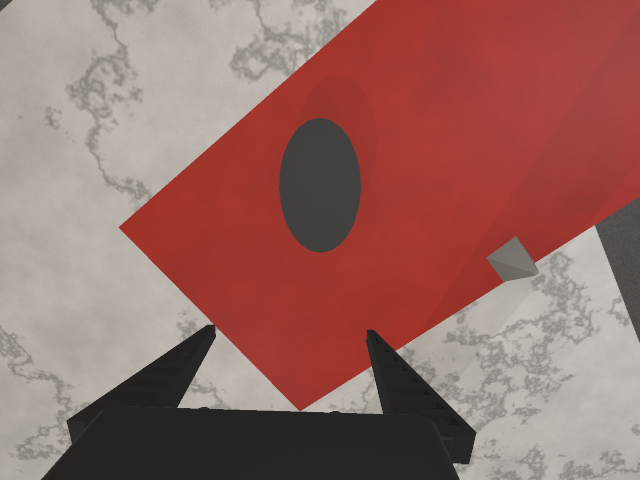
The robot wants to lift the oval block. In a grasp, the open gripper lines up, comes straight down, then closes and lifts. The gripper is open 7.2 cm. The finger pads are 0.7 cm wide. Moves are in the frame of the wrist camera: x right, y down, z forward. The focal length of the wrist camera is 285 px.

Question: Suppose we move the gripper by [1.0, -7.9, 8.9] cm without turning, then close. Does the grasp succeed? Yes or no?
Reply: Yes

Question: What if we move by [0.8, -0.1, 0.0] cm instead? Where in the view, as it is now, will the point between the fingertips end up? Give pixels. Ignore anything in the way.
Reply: [307, 330]

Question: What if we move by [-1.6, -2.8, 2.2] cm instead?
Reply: [266, 270]

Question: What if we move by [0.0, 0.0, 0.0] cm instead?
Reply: [291, 332]

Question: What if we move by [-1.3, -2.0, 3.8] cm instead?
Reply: [276, 279]

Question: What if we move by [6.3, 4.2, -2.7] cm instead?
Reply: [448, 466]

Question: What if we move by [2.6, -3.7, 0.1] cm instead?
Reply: [346, 255]

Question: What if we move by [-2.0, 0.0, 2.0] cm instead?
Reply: [258, 321]
